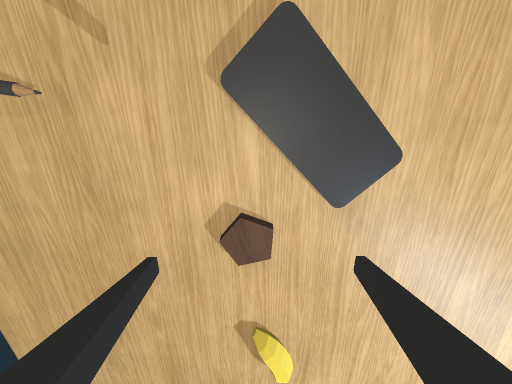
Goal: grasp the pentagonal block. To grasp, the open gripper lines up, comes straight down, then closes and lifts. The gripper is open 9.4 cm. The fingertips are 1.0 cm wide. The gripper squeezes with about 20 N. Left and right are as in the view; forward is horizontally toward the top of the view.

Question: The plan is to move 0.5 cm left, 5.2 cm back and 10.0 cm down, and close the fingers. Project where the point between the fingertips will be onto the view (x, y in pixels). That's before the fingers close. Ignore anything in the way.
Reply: [250, 240]

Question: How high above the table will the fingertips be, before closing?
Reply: 0.6 cm

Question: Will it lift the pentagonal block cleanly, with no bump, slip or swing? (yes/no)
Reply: yes

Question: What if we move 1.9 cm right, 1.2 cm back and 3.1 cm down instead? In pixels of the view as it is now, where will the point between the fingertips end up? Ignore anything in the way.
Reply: [286, 245]

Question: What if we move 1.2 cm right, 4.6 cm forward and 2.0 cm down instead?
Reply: [279, 158]

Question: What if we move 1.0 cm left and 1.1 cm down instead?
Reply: [238, 249]

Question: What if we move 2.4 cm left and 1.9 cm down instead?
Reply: [214, 241]
